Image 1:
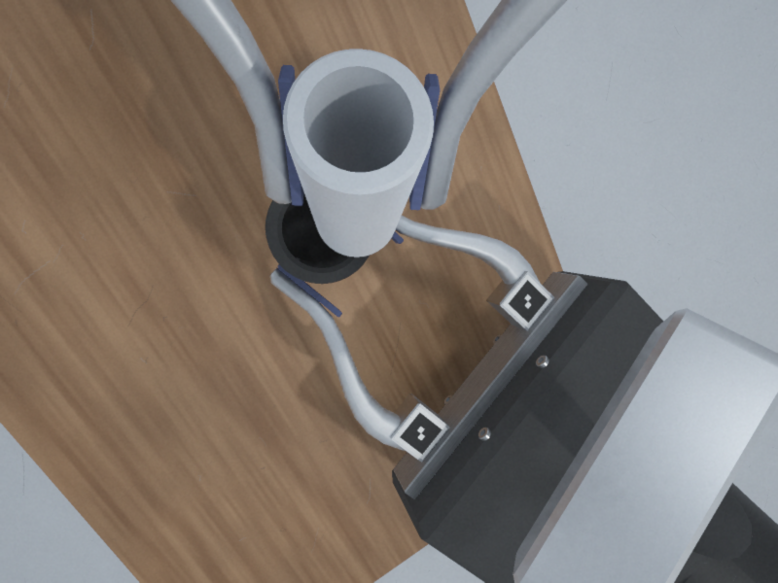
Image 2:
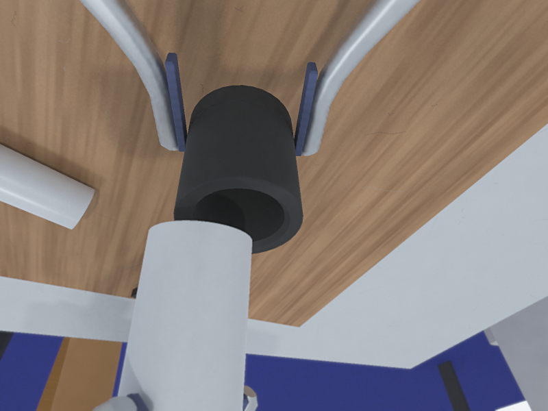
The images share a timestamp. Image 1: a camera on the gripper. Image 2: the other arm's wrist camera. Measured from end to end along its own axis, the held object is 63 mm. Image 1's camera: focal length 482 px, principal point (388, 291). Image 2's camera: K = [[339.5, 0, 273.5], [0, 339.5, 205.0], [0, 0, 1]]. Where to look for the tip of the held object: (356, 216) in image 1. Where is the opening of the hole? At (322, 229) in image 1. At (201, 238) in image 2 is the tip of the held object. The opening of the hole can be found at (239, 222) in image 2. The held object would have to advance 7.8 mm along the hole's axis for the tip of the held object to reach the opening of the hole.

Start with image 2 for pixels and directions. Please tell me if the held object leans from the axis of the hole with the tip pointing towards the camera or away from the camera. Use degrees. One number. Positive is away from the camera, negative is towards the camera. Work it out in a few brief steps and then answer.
If it were straight, the held object would be seen about 57° from end-on
It's seen about 73° from end-on
Its rear end leans 73 - 57 = 16° away from the camera, so its tip points towards the camera
Answer: -16
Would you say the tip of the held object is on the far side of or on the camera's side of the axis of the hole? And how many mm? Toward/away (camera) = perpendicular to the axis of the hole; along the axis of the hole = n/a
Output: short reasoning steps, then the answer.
Tip at (201, 238), hole at (239, 222)
Gap along the axis ≈ 7.8 mm
Pushed straight in, it lands at (204, 211)
Its miss has a component of 8.9 px towards the camera
Scale that way ≈ 2.45 px/mm
Offset = 8.9 / 2.45 = 3.6 mm
Answer: Camera's side, 3.6 mm
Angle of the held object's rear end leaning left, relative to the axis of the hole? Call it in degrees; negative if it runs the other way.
+2
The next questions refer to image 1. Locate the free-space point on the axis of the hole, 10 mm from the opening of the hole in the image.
(326, 229)
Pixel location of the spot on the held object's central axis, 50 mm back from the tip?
(358, 150)
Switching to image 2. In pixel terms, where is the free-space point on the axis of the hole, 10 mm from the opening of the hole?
(238, 257)
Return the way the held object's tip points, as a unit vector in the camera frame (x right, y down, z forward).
[0.03, -0.92, 0.40]
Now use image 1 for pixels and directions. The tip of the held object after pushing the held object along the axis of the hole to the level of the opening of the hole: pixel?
(351, 217)
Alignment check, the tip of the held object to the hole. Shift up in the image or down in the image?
Down
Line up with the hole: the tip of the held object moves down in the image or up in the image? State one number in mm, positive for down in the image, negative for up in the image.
+3.6
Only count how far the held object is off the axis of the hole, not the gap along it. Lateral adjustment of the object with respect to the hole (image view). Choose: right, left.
Left
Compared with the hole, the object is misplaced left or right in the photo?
Right
